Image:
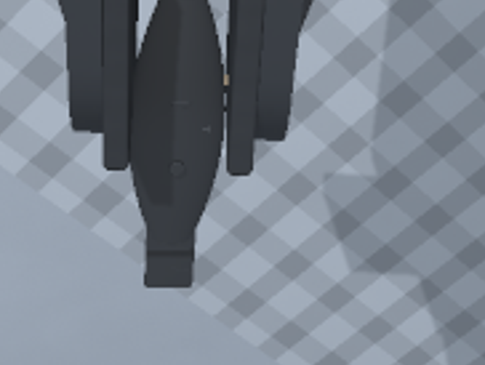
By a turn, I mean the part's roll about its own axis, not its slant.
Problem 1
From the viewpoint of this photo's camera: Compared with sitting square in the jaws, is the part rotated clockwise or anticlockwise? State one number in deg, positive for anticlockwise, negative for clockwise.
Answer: 6
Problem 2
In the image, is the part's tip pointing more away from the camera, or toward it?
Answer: away
